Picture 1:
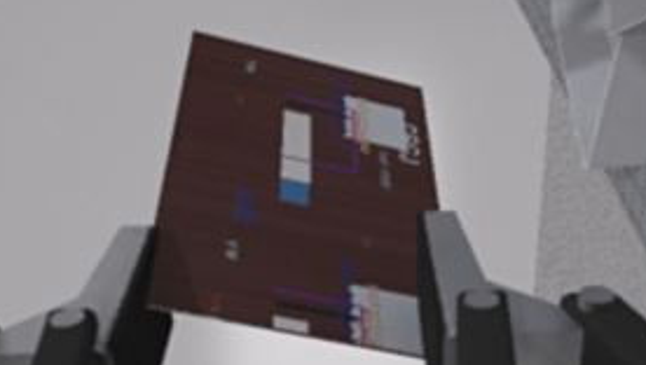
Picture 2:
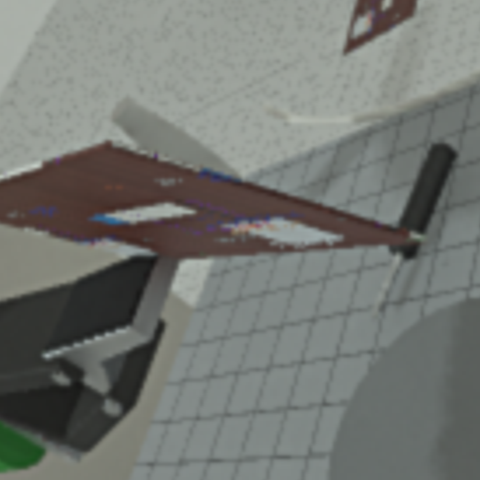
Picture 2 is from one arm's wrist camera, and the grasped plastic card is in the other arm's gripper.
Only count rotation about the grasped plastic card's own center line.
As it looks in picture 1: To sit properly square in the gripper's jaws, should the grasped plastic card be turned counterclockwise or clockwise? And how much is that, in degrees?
Counterclockwise, 19°

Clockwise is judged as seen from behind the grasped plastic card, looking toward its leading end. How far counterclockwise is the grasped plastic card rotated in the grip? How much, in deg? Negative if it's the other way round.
-19
